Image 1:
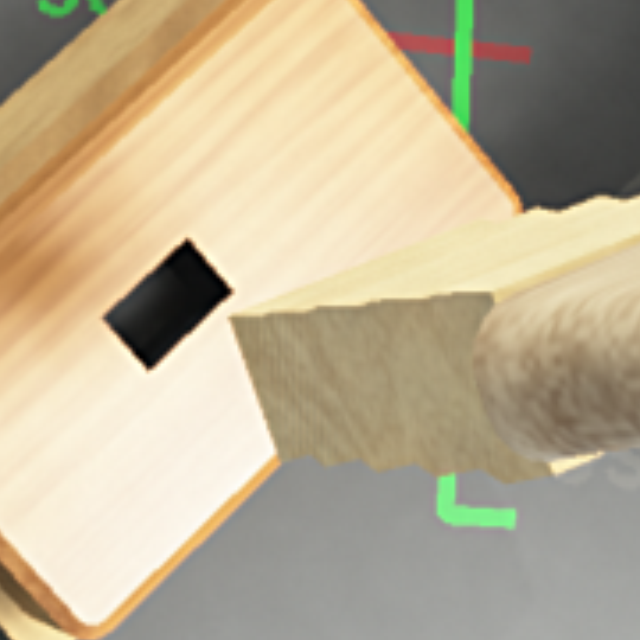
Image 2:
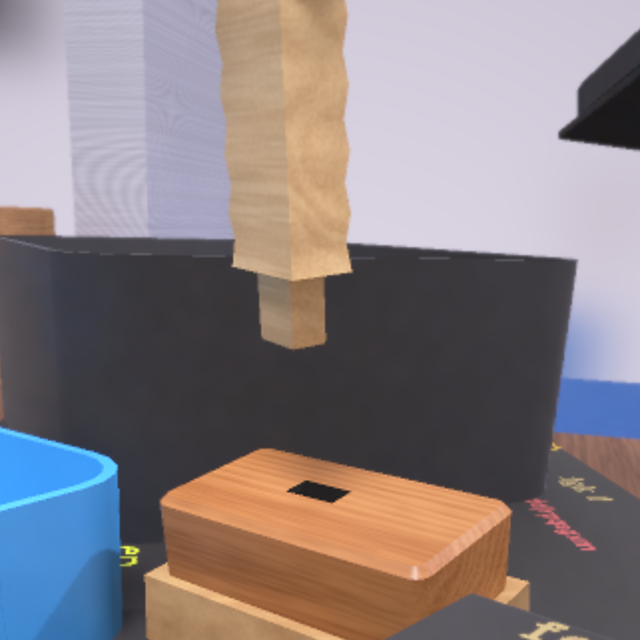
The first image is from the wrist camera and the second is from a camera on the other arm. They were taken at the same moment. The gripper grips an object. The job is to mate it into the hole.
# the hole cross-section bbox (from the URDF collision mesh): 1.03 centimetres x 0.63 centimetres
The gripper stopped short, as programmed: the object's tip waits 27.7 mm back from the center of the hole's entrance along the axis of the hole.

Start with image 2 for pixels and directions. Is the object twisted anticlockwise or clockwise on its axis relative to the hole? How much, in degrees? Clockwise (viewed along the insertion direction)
22° clockwise

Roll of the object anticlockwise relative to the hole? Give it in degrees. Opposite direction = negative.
-22

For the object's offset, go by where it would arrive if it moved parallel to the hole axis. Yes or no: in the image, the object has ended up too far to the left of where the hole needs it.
Yes

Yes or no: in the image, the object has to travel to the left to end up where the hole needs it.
No

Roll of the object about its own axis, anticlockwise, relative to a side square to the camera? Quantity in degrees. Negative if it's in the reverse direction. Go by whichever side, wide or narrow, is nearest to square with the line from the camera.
30

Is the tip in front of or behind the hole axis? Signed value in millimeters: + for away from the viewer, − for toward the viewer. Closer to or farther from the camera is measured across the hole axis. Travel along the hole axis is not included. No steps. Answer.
-3.4

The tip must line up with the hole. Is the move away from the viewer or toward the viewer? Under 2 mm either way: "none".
Away

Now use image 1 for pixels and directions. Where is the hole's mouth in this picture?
(168, 304)

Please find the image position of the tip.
(319, 342)

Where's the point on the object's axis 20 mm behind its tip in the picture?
(436, 335)

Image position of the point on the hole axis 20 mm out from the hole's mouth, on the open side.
(247, 293)

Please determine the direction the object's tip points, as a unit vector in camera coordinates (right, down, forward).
[-0.27, 0.00, 0.96]

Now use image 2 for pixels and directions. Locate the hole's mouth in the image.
(318, 491)

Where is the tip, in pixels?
(293, 341)

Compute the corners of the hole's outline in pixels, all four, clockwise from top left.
(285, 491), (306, 480), (352, 491), (332, 503)

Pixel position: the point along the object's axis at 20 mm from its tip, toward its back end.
(287, 208)

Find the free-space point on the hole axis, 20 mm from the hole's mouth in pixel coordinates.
(314, 381)

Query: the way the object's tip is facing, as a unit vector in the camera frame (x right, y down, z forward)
[0.05, 0.89, 0.44]

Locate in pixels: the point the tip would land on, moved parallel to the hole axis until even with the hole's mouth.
(300, 499)

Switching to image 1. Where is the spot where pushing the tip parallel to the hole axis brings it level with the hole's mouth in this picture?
(199, 350)
